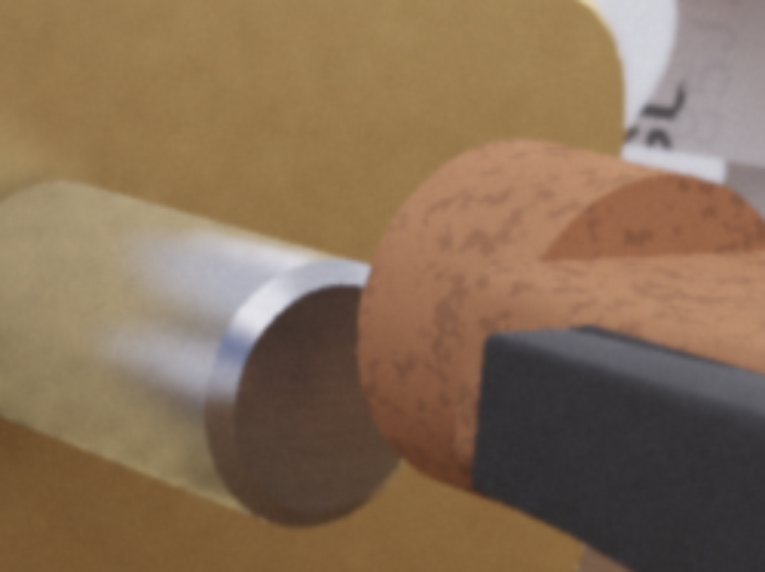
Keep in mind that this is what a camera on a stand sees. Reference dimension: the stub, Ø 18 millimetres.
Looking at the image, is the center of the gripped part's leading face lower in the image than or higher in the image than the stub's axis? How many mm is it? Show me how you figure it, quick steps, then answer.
Leading end at [499, 315], stub at [330, 398]
Gap along the axis ≈ 9.9 mm
Pushed straight on, it lands at [406, 287]
Its miss has a component of 128.5 px up in the image
Scale that way ≈ 15.32 px/mm
Offset = 128.5 / 15.32 = 8.4 mm
Final answer: Higher, 8.4 mm
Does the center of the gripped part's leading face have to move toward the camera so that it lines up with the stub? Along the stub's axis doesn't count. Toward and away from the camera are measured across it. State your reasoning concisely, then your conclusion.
Leading end at [499, 315], stub at [330, 398]
Gap along the axis ≈ 9.9 mm
Pushed straight on, it lands at [406, 287]
Its miss has a component of 36.9 px away from the camera
Scale that way ≈ 12.03 px/mm
Offset = 36.9 / 12.03 = 3.1 mm
Final answer: Yes
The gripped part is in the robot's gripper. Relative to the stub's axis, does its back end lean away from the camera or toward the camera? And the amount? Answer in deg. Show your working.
If it were straight, the gripped part would be seen about 40° from end-on
It's seen about 40° from end-on
Its back end leans 40 - 40 = 0°
Final answer: 0°
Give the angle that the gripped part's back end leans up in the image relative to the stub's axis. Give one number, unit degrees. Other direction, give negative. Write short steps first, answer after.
Leading end at [499, 315]
10 mm back along its center line: [599, 344]
If it were straight, that would be at [600, 344]
The difference has a component of 0.3 px up in the image
At about 16.4 px/mm, that's 0.3 / 16.4 = 0.0 mm
Its back end leans asin(0.0 / 10) = 0° that way
Final answer: 0
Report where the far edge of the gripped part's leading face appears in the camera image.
[627, 357]
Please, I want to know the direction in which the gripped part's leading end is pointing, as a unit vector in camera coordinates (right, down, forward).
[-0.49, -0.24, 0.84]
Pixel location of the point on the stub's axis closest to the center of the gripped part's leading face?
[422, 429]
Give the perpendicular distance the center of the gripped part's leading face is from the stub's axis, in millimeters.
8.9 mm
